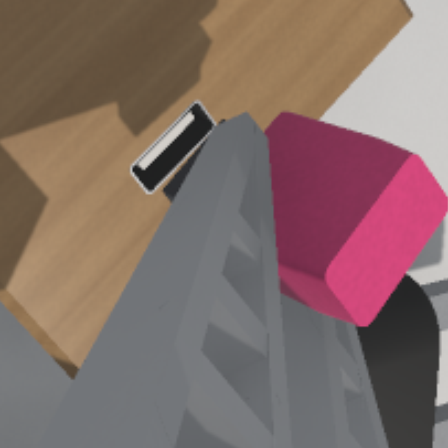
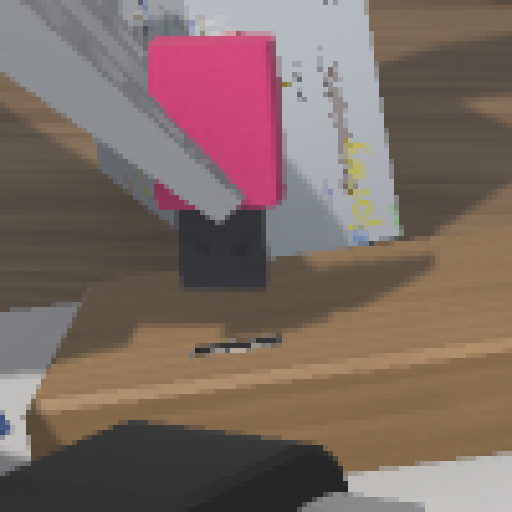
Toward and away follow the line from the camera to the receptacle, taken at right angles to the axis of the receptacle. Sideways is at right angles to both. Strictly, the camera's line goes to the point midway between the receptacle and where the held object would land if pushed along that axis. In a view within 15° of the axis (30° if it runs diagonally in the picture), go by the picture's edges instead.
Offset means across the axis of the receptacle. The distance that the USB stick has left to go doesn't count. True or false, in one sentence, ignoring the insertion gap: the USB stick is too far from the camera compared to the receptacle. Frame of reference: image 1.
False, it is not too far from the camera.
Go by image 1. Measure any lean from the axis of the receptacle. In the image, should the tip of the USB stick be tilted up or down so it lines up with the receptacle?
up
